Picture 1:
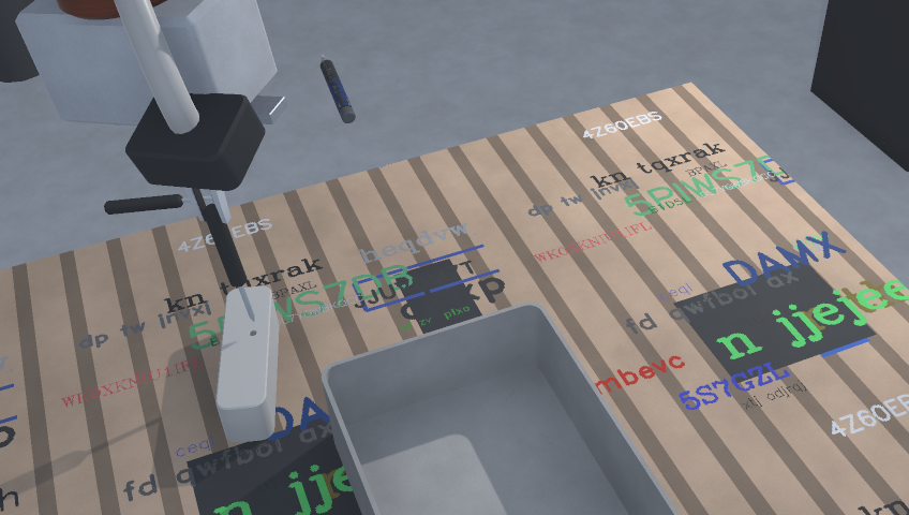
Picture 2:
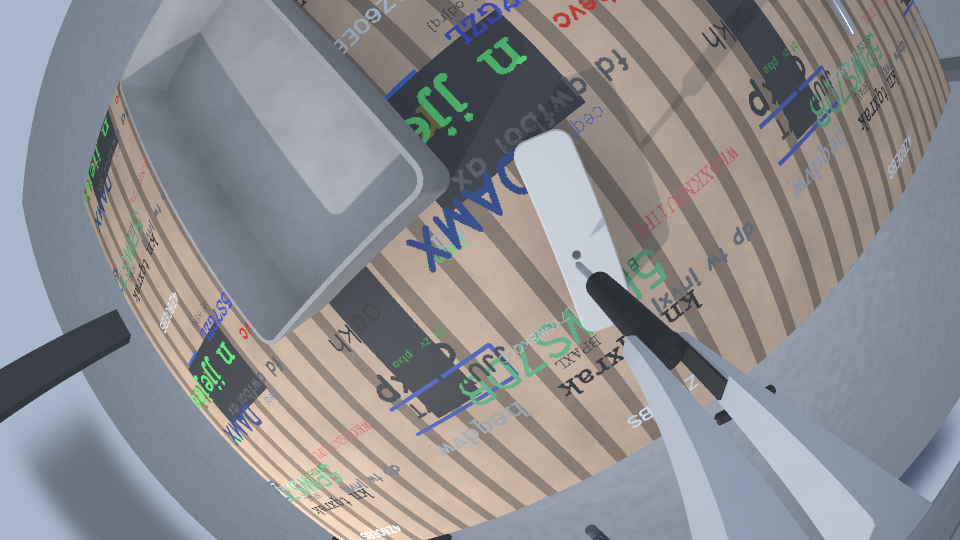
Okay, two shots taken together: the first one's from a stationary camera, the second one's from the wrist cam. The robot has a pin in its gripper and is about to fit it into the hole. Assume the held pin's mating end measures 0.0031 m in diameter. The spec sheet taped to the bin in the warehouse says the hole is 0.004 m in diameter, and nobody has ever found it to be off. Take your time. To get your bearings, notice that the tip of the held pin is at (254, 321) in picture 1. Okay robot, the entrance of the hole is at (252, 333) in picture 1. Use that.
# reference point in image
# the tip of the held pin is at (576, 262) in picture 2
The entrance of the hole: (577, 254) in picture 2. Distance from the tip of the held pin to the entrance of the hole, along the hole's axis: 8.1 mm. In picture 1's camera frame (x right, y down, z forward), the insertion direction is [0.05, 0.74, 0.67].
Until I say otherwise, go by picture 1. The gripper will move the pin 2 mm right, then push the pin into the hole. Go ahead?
No. That move goes the wrong way. Tilt the pin's rear end 4.9° right and 4.4° to the near side, pivoting on its leading end. Move the pin 2 mm left. Then guide it straight in.
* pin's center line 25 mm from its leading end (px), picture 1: (241, 289)
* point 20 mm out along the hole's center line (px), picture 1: (246, 308)
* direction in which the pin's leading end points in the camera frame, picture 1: [0.16, 0.76, 0.62]
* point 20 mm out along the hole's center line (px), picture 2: (584, 265)
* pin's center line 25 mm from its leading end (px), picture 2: (593, 279)
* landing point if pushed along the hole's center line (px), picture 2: (573, 258)
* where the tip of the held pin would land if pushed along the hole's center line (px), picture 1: (256, 331)

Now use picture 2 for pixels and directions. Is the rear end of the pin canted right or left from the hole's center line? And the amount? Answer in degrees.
right, 6.6°

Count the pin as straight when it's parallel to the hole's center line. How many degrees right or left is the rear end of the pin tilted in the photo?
6.6° right.

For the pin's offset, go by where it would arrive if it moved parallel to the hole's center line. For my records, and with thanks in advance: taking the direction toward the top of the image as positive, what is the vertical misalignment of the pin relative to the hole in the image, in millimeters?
-2 mm

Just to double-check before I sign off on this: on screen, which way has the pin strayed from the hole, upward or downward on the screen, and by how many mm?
Downward, 2 mm
